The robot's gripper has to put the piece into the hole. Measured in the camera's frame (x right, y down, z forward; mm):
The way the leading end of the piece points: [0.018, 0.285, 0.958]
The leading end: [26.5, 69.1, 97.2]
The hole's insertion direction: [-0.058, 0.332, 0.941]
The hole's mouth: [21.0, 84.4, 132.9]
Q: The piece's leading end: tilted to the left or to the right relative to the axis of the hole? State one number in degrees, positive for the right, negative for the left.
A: +4

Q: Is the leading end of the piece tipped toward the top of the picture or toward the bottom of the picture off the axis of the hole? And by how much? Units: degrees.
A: up, 3 deg

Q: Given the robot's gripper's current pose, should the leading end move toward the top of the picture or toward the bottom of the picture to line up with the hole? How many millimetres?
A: down, 2.5 mm

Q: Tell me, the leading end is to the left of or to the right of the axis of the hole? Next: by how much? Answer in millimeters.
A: right, 3.3 mm
